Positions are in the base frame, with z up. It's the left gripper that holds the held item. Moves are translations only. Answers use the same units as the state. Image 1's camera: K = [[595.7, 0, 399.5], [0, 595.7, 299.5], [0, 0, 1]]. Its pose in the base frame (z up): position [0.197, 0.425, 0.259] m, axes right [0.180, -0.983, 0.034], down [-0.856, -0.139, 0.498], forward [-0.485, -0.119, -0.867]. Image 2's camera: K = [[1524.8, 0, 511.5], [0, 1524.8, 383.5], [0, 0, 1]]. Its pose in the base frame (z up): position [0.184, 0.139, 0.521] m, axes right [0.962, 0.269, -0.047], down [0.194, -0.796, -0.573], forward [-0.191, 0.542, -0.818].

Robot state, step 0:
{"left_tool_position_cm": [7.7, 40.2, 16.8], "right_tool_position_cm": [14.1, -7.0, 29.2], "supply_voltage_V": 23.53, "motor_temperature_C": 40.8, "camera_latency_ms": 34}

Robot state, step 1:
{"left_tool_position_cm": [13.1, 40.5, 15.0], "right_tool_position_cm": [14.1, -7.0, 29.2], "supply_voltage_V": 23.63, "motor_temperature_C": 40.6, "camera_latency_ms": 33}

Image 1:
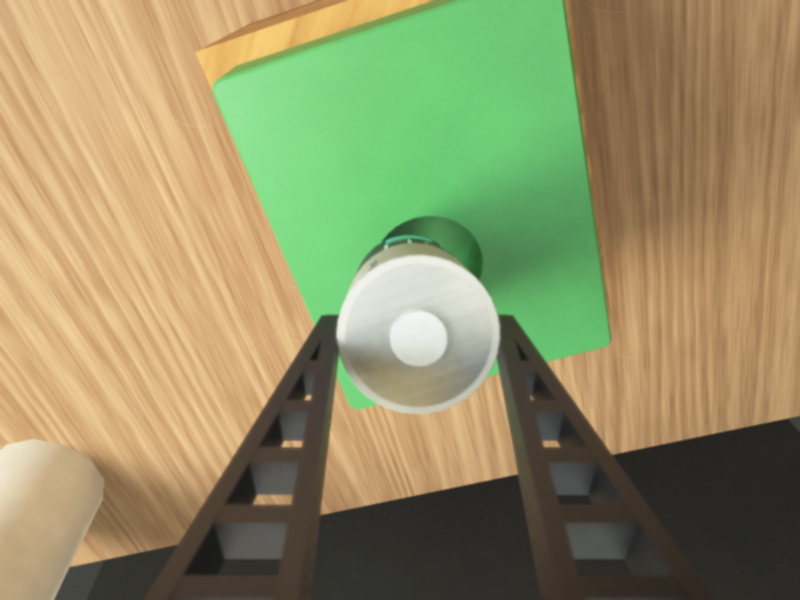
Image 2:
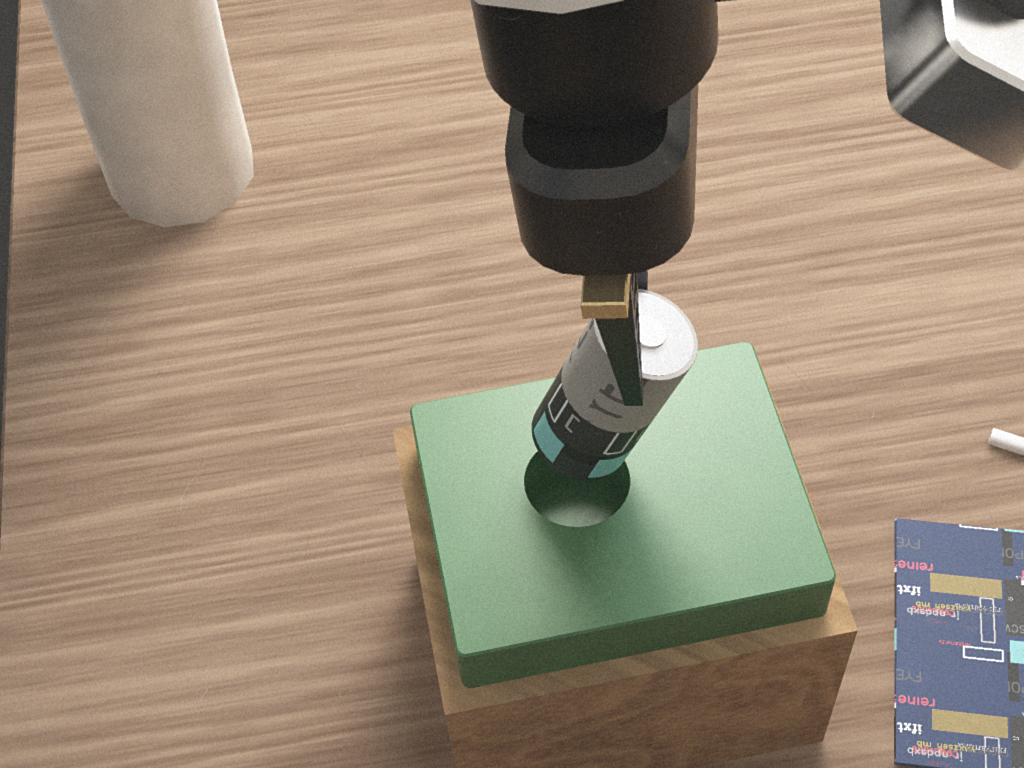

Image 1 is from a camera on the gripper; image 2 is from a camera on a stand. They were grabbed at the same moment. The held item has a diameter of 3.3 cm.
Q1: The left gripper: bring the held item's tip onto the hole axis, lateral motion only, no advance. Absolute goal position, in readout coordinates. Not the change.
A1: [13.2, 39.8, 15.0]

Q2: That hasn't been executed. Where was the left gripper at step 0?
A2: [7.7, 40.2, 16.8]
